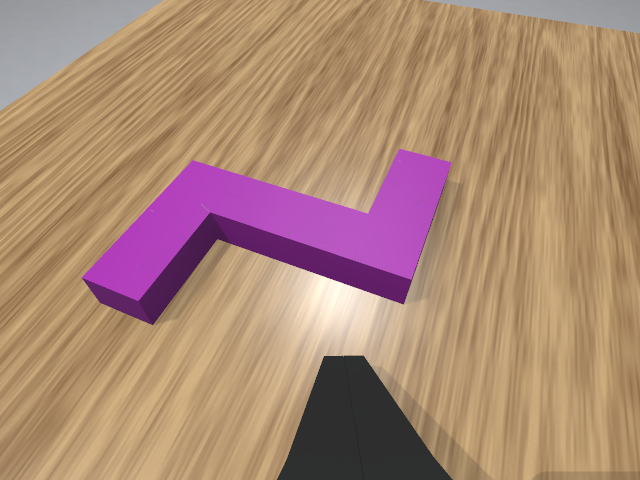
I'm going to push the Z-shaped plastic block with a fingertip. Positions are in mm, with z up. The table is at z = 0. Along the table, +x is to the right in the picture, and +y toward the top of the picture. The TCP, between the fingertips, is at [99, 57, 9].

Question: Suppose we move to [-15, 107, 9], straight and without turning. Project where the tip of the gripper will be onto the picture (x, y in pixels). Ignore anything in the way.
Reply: [55, 247]

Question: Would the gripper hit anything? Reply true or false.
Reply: true
